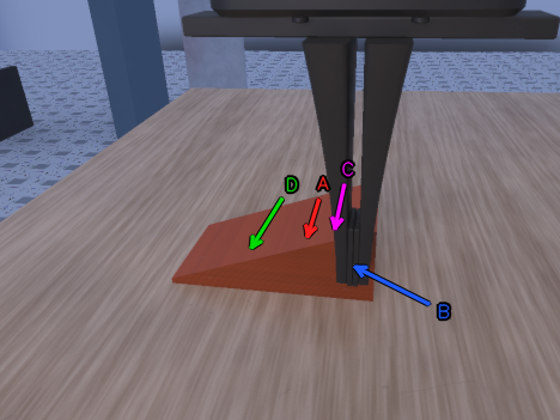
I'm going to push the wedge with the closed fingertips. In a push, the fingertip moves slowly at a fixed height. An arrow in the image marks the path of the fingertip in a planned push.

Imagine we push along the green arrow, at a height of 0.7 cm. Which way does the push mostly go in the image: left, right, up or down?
down

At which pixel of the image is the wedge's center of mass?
(306, 242)

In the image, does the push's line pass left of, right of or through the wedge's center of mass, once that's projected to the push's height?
Left of it

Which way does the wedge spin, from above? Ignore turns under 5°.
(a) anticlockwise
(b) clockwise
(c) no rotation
a
